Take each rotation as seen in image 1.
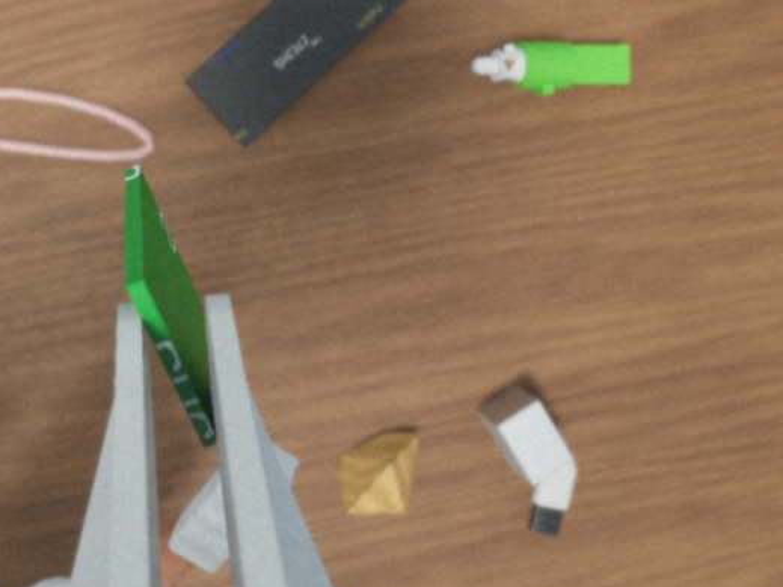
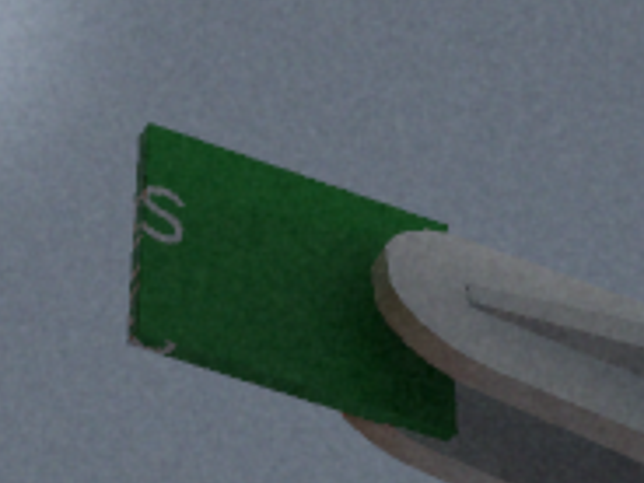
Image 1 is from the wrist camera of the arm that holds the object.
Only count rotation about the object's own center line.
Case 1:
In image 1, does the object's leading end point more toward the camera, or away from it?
Away

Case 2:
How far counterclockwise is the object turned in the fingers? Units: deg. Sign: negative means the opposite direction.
17
